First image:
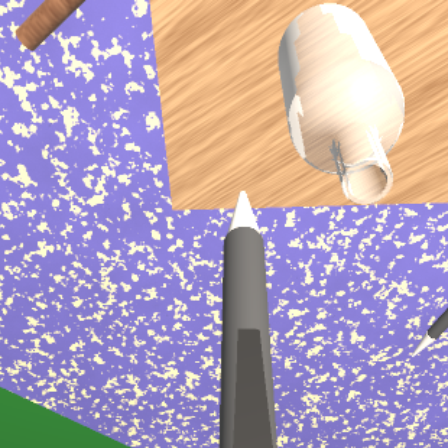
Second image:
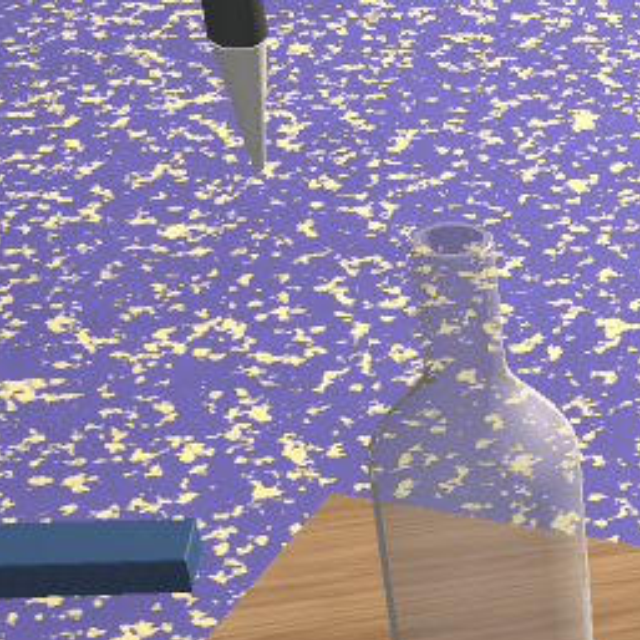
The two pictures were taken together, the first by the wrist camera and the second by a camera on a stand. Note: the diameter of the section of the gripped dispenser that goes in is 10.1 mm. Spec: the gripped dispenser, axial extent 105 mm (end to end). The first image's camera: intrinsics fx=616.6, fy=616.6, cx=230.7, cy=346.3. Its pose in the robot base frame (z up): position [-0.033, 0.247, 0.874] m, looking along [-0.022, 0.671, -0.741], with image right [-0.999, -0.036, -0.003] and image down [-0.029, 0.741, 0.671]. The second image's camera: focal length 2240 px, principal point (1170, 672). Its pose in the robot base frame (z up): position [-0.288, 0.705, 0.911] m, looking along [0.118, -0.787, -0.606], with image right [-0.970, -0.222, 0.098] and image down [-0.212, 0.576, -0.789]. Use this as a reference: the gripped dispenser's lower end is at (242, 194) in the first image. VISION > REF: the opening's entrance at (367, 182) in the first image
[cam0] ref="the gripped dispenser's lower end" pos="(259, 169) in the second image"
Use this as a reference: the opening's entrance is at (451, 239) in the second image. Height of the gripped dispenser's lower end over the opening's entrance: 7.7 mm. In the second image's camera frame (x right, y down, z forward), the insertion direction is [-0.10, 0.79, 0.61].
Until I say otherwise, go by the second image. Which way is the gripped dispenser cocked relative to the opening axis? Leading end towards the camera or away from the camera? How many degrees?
0 degrees
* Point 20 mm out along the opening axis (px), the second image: (441, 145)
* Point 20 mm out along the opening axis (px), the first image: (378, 215)
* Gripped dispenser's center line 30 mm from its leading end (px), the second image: (235, 23)
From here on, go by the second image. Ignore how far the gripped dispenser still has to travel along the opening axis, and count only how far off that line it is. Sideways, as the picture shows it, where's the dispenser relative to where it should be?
Too far left
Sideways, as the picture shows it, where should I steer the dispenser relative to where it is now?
Further right
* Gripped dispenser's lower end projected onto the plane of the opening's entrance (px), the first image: (242, 182)
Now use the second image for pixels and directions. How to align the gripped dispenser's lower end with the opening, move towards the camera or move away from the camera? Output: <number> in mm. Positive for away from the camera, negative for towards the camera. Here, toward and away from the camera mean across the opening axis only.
-19.7
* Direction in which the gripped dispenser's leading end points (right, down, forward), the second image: [-0.10, 0.79, 0.61]
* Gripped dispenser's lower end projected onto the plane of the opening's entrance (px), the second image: (265, 205)
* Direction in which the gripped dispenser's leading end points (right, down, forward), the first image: [0.00, -0.67, 0.74]
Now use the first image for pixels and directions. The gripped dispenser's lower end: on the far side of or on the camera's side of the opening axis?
Camera's side
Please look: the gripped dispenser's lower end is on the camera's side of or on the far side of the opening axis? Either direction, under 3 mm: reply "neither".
Camera's side
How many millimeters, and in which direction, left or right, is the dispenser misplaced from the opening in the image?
38.2 mm, left
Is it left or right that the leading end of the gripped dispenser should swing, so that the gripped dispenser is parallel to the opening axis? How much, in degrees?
0 degrees
